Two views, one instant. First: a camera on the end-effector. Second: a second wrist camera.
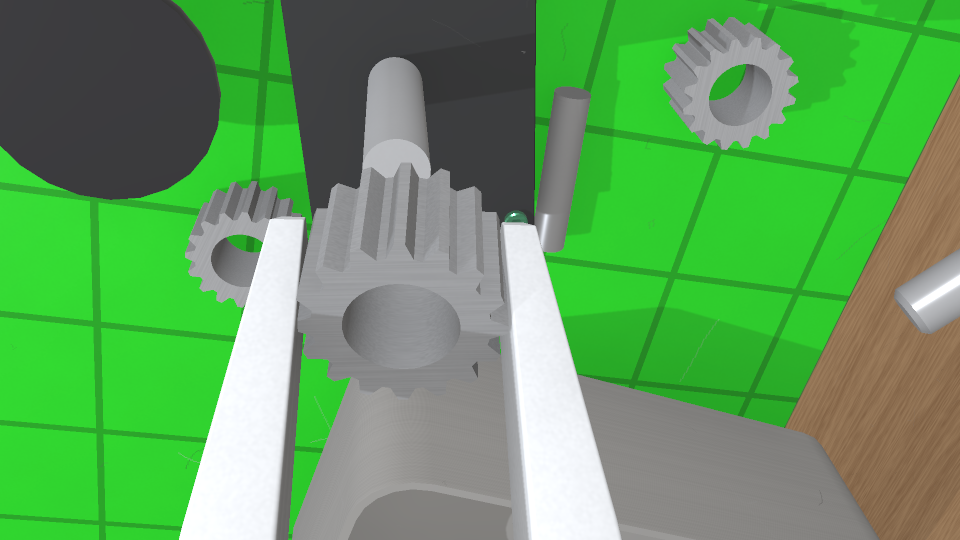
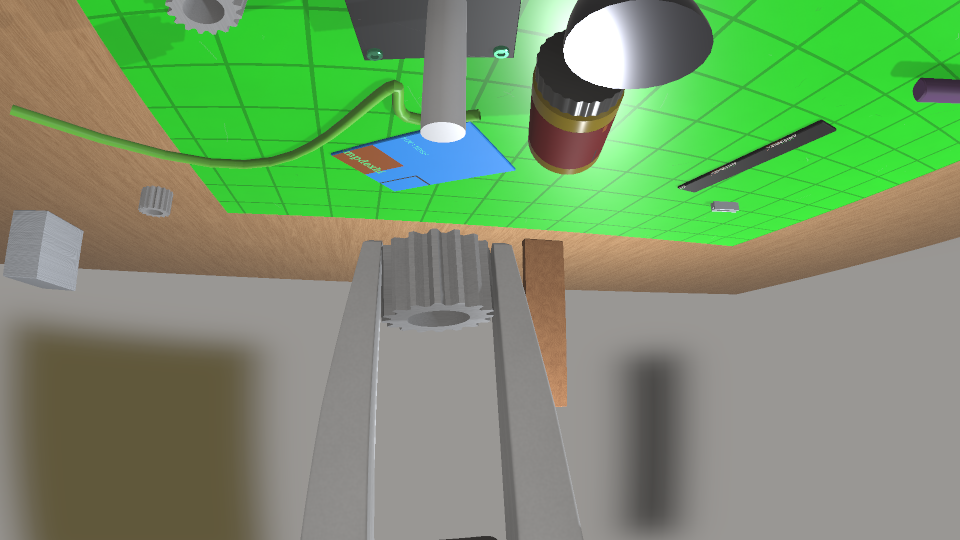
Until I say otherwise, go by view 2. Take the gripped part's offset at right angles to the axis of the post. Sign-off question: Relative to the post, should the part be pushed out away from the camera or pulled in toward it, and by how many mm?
In toward the camera, 4 mm
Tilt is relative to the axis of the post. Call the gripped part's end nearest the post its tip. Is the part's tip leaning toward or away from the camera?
It's leaning away from the camera.
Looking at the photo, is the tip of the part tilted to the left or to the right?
To the left.
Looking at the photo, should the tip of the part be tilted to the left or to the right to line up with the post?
To the right.
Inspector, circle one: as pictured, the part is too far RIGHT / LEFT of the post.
Left
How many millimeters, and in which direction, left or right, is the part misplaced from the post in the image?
2 mm, left
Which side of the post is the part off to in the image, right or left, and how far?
Left, 2 mm
